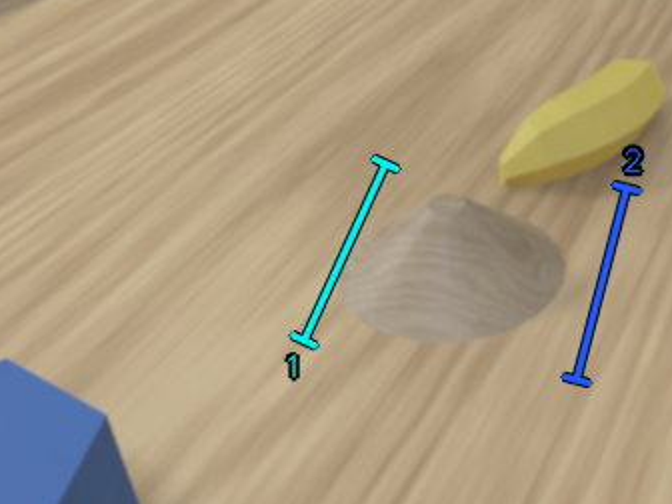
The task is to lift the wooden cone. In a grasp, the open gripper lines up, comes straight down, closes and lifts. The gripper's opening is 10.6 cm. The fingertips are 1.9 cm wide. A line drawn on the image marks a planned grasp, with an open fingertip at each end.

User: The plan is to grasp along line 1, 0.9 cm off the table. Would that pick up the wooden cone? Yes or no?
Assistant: No
